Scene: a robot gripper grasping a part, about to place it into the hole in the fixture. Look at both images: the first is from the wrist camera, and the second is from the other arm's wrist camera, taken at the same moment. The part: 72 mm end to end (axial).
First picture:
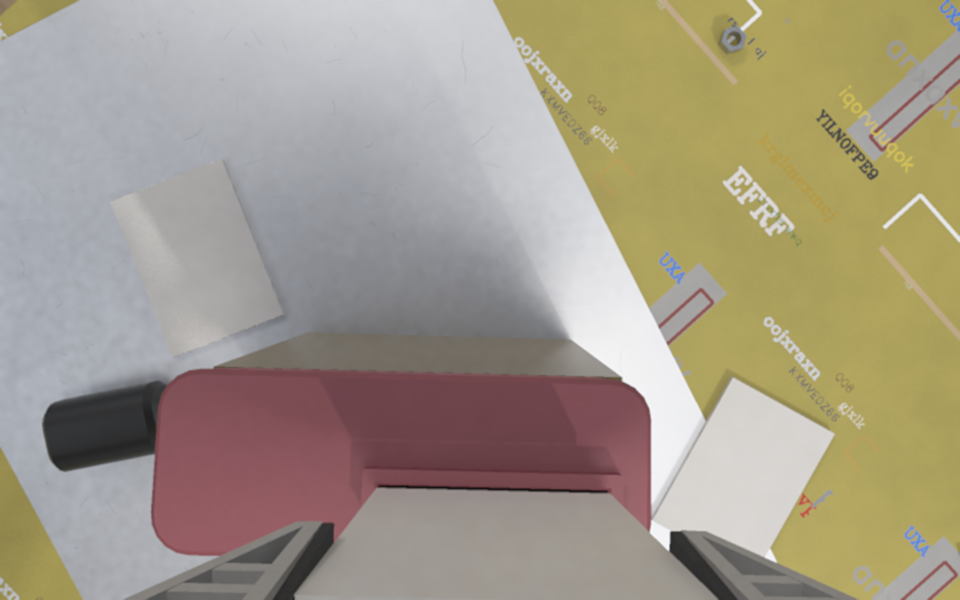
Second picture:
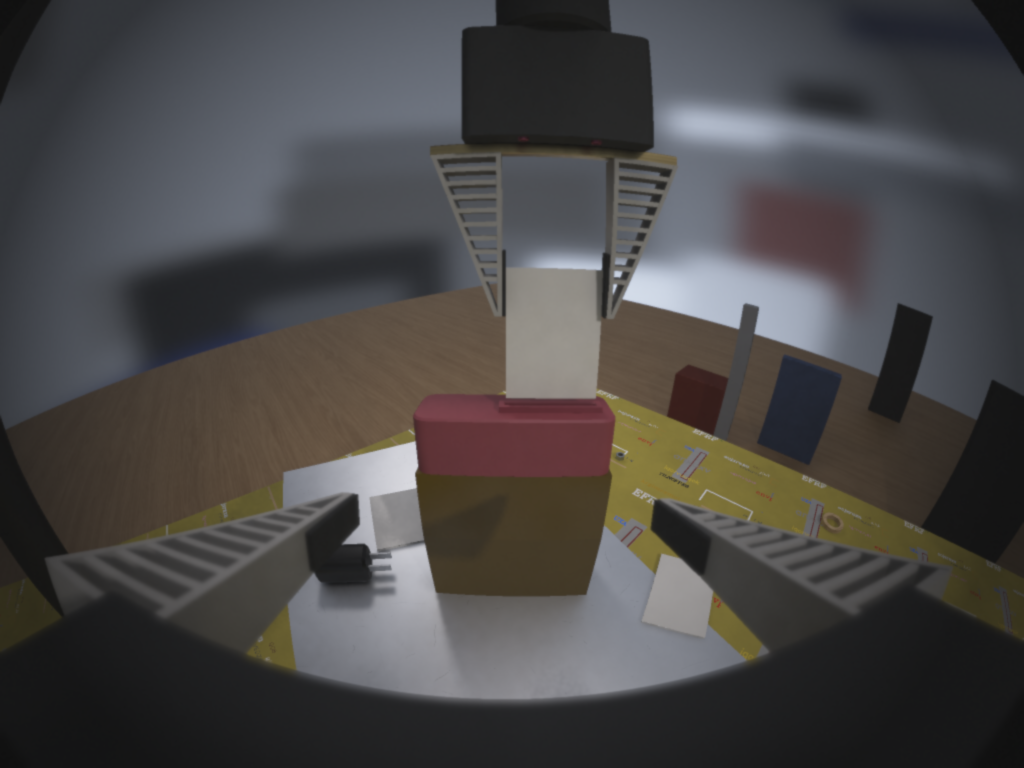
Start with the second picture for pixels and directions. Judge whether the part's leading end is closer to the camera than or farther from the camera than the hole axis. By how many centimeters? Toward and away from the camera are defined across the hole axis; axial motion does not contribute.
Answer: farther, 0.03 cm

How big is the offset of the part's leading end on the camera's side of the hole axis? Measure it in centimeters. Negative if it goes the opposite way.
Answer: -0.03

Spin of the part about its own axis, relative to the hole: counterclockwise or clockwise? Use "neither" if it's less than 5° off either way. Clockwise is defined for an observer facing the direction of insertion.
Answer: neither
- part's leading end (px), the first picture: (493, 497)
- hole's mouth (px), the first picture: (492, 495)
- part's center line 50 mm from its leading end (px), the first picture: (502, 560)
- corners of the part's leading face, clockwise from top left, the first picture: (376, 487), (610, 493), (609, 506), (376, 500)
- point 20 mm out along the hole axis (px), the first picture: (495, 514)
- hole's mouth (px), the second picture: (550, 404)
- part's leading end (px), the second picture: (551, 397)
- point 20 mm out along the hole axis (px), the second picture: (552, 370)
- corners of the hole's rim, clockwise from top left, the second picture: (505, 402), (594, 403), (595, 405), (505, 404)
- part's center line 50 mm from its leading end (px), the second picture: (554, 309)
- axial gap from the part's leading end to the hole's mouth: 0.36 cm
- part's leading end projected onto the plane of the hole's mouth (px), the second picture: (550, 403)
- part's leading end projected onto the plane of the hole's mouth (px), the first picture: (493, 494)

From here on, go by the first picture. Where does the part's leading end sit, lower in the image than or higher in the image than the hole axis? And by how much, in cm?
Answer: higher, 0.03 cm
